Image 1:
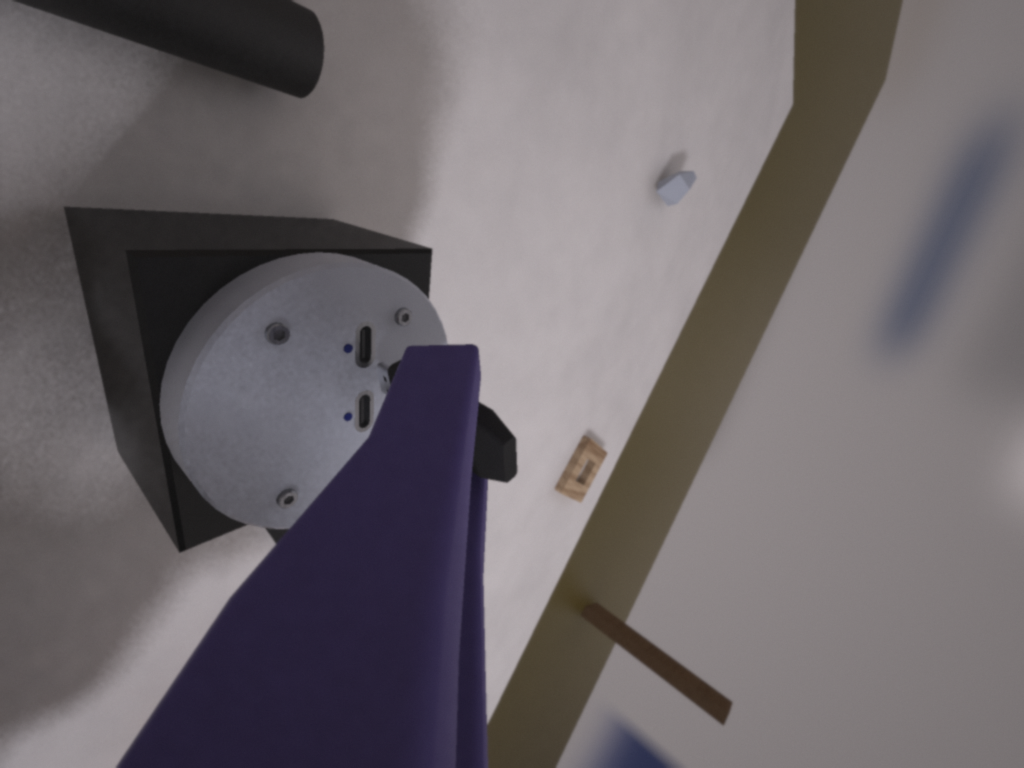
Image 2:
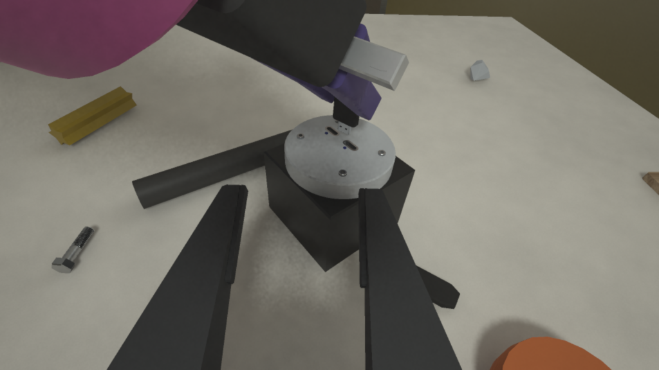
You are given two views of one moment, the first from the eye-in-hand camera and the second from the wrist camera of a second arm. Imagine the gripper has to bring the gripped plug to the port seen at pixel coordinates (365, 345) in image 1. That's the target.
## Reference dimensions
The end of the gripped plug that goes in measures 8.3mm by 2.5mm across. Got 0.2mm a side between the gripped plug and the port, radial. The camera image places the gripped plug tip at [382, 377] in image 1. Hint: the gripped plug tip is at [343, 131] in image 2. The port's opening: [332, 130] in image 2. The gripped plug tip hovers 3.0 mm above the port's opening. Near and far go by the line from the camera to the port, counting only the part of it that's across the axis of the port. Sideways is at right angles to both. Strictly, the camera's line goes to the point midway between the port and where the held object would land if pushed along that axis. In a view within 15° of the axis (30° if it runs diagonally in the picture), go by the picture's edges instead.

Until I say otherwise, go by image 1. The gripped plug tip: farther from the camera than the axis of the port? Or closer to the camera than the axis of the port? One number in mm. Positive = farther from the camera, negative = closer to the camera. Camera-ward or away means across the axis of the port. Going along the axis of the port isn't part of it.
6.3
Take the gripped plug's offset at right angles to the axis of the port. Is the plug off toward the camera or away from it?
away
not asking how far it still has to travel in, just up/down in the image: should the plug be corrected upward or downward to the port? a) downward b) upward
b
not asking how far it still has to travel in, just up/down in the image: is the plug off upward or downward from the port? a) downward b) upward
a
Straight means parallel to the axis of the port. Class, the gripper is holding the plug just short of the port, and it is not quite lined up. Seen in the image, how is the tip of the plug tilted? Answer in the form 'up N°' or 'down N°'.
up 2°
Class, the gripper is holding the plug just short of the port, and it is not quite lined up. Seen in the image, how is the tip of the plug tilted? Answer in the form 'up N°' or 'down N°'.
up 2°
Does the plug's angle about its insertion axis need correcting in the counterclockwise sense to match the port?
No.
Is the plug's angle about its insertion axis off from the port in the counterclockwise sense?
Yes.
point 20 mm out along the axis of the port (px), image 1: [424, 377]
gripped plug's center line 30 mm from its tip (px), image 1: [475, 437]
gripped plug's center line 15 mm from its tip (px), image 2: [346, 108]
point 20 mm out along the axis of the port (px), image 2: [334, 100]
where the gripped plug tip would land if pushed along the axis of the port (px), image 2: [343, 135]
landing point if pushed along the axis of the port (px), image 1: [375, 372]
